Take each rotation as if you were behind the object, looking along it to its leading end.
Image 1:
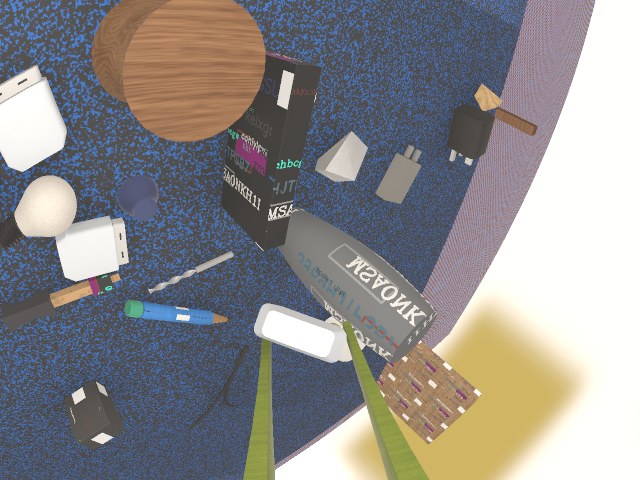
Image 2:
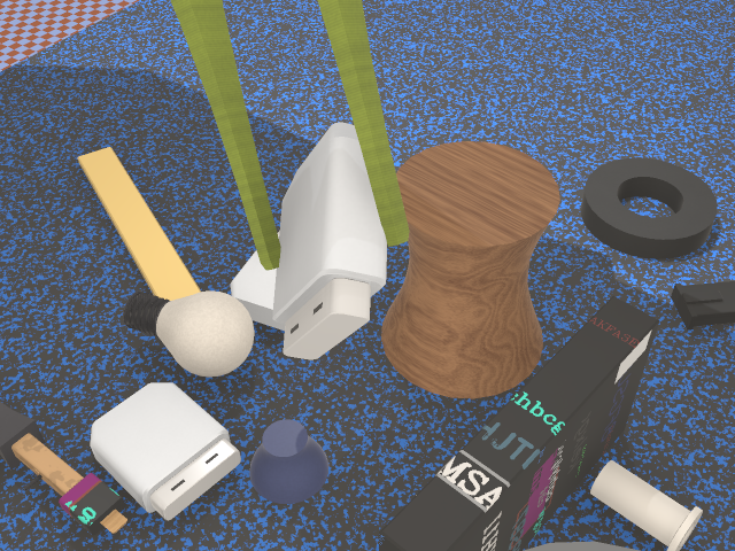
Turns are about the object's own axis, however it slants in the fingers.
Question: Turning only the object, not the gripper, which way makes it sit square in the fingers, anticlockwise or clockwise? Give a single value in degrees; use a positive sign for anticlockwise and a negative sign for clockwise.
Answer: 27.9
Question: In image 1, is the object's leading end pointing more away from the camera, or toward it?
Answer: Away
